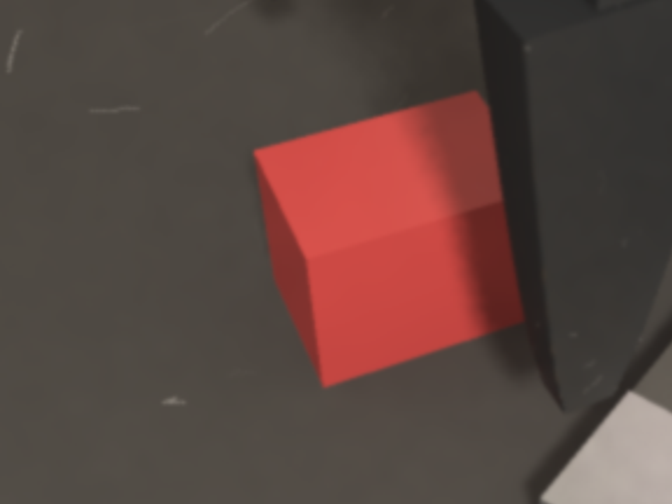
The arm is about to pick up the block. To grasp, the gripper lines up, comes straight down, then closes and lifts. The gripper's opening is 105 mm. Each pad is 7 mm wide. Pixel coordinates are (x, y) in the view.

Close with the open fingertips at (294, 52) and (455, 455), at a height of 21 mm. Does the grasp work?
Yes.
